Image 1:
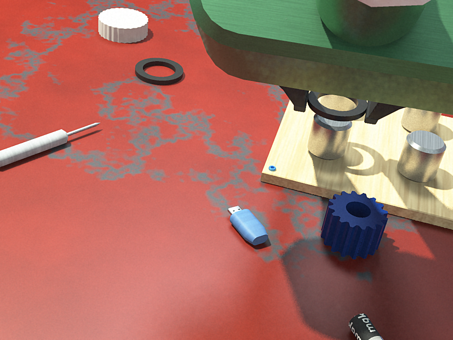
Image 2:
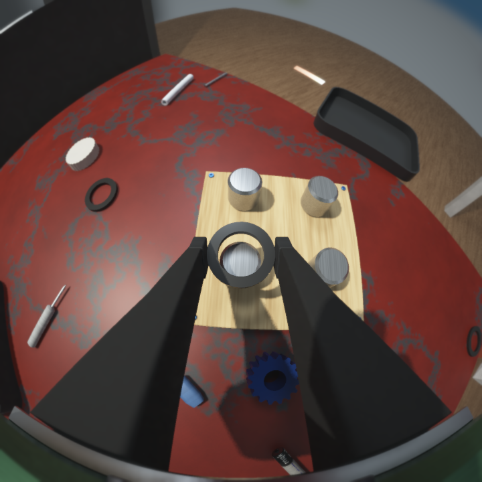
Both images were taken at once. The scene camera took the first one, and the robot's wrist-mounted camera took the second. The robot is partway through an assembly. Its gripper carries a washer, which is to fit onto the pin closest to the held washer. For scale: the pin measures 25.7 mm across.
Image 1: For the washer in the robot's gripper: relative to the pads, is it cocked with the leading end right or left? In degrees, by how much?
Can't tell exactly from this view: somewhere between 27° left and 9° right. A closer look or another angle would help.
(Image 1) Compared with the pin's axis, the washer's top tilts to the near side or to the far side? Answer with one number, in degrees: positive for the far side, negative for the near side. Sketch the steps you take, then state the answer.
If it were straight, the washer would be seen about 62° from end-on
It's seen about 59° from end-on
Its top leans 62 - 59 = 3° to the near side, so its leading end points to the far side
Answer: -3
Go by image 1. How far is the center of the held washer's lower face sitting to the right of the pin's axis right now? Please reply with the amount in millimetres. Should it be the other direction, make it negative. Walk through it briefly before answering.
Leading end at [336, 105], pin at [333, 117]
Gap along the axis ≈ 9.4 mm
Pushed straight on, it lands at [333, 117]
Its miss has a component of 0.1 px left
Scale that way ≈ 1.54 px/mm
Offset = 0.1 / 1.54 = 0.1 mm
Answer: -0.1
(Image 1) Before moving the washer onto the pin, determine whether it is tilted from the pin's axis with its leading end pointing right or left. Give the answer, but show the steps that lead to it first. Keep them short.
Leading end at [336, 105]
10 mm back along its center line: [339, 92]
If it were straight, that would be at [340, 91]
The difference has a component of 0.6 px left
At about 1.58 px/mm, that's 0.6 / 1.58 = 0.4 mm
Its top leans asin(0.4 / 10) = 2° that way, so its leading end points right
Answer: Right
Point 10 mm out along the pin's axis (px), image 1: [336, 104]
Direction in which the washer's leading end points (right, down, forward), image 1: [-0.07, 0.79, 0.61]
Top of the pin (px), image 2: [240, 259]
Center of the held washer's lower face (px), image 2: [241, 255]
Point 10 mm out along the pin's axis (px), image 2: [241, 254]
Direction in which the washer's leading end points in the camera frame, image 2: [0.00, 0.33, 0.94]
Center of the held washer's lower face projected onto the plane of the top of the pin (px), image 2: [240, 259]
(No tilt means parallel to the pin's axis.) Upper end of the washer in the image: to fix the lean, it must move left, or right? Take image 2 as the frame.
right
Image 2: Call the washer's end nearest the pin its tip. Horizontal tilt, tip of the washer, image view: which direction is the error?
Right
